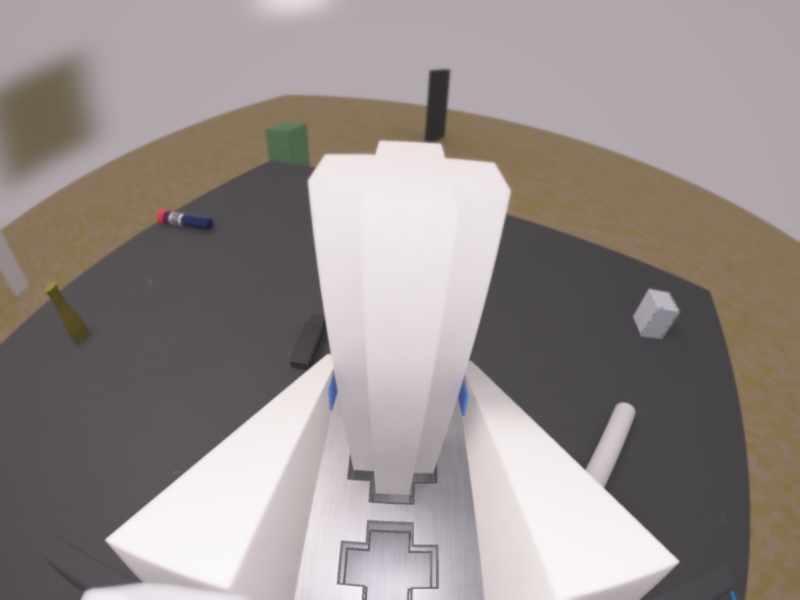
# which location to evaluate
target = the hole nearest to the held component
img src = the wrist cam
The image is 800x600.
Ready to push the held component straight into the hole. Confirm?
Yes. It's lined up and straight, so guide it straight in.
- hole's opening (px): (393, 462)
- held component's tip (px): (393, 457)
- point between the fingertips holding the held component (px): (398, 366)
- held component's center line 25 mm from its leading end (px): (395, 434)
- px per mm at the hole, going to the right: 2.1
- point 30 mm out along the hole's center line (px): (394, 435)
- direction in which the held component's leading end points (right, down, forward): [-0.04, 0.75, 0.66]
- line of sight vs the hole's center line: 22°
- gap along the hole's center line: 6 mm
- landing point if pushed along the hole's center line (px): (393, 462)
